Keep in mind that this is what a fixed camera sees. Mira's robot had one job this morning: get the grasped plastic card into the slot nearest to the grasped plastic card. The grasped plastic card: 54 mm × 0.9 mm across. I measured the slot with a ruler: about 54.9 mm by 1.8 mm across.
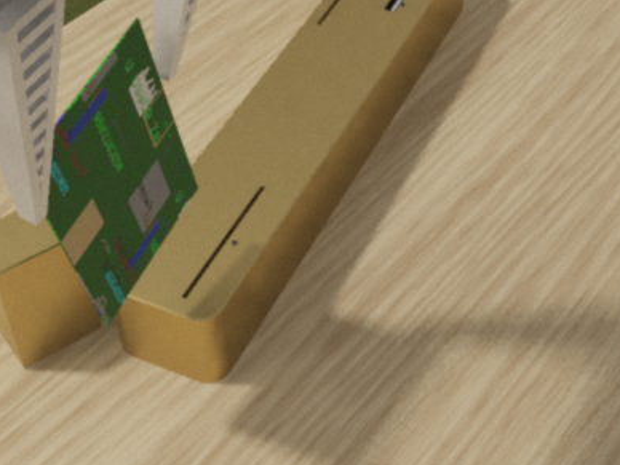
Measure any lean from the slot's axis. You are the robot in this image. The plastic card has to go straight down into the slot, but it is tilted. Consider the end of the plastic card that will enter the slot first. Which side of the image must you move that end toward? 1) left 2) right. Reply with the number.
1
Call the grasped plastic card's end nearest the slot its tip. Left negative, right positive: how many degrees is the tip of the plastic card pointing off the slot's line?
6.6°
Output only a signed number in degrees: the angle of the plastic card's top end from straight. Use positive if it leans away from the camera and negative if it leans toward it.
-8.5
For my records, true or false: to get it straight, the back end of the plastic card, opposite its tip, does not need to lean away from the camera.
False
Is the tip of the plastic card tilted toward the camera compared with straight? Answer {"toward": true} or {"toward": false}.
{"toward": false}
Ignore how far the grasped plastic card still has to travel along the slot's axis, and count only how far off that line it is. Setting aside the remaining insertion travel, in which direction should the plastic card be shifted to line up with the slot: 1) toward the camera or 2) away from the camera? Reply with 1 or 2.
2
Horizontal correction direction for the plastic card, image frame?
right
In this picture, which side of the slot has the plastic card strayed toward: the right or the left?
It has strayed toward the left.
